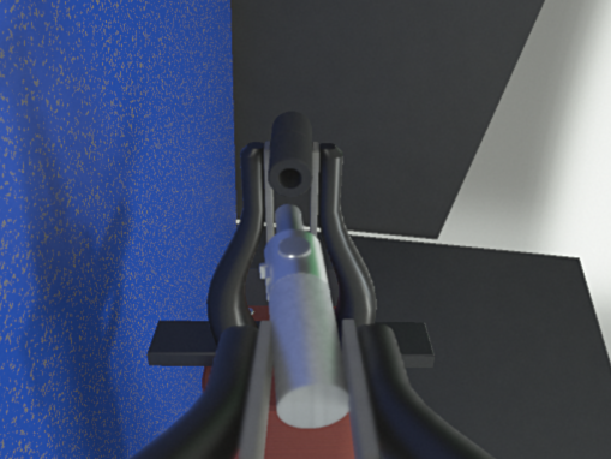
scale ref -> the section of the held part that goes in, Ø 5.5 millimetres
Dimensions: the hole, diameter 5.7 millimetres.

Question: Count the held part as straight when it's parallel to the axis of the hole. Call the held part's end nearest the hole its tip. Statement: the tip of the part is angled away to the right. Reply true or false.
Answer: false

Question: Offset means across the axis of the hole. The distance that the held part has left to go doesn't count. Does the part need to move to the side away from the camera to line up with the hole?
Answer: Yes

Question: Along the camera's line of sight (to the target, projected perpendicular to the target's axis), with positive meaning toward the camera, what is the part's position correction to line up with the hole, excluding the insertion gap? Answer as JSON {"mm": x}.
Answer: {"mm": -3}

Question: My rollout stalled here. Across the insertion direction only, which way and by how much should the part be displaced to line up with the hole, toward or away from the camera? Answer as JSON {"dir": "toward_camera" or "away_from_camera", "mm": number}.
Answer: {"dir": "away_from_camera", "mm": 3}
